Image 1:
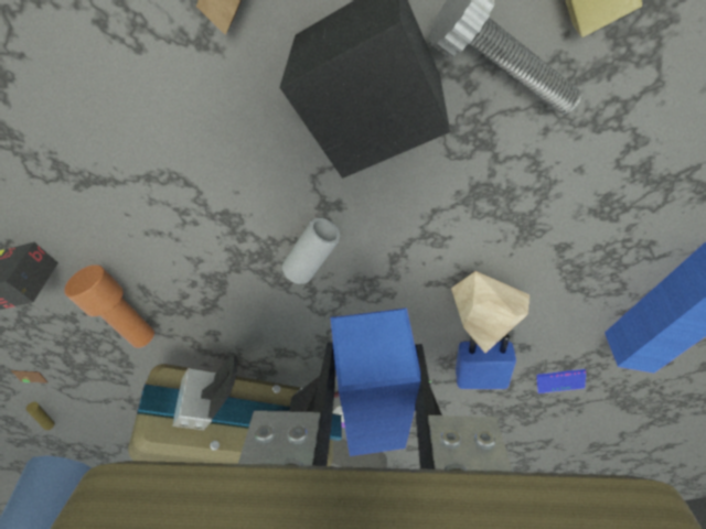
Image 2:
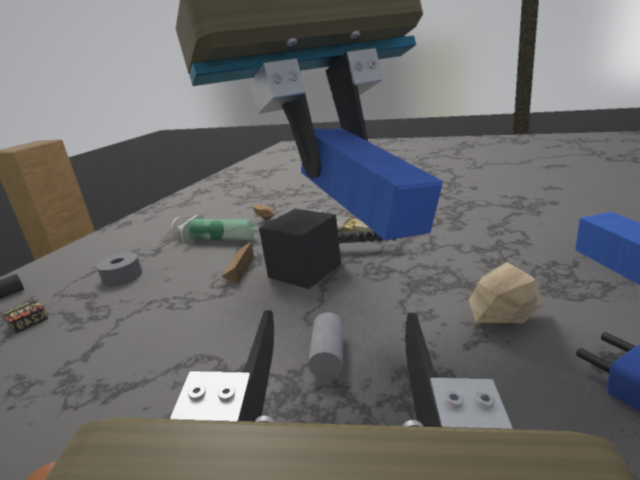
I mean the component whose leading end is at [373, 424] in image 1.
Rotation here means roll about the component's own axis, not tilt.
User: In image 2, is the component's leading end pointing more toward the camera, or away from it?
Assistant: Toward
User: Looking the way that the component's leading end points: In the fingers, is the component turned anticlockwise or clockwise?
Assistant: Anticlockwise
